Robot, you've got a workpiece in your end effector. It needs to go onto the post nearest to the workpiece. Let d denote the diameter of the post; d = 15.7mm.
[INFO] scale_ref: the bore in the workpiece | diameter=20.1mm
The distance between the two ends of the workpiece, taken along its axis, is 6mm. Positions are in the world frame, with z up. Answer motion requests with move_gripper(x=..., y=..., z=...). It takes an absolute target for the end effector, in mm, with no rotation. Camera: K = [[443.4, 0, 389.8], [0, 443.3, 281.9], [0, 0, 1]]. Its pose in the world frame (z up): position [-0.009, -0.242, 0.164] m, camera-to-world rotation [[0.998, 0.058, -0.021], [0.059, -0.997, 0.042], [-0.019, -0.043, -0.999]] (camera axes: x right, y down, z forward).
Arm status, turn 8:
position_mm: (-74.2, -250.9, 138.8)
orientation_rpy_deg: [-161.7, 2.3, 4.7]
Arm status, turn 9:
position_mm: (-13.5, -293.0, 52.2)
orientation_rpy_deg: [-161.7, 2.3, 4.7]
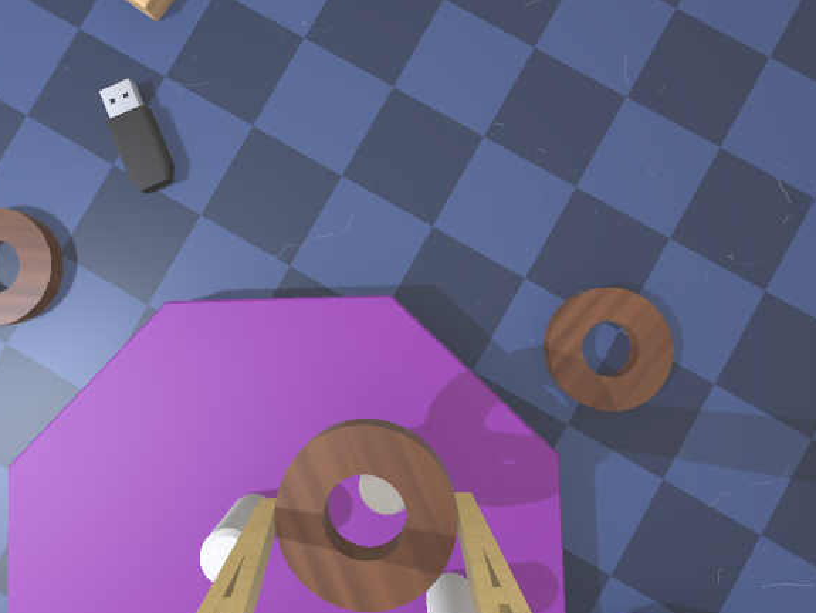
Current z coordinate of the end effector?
52.2 mm

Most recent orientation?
[-161.7, 2.3, 4.7]

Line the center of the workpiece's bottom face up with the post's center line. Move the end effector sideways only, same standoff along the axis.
move_gripper(x=-8.9, y=-292.8, z=52.2)

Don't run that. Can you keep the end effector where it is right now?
move_gripper(x=-13.5, y=-293.0, z=52.2)

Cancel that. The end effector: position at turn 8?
(-74.2, -250.9, 138.8)
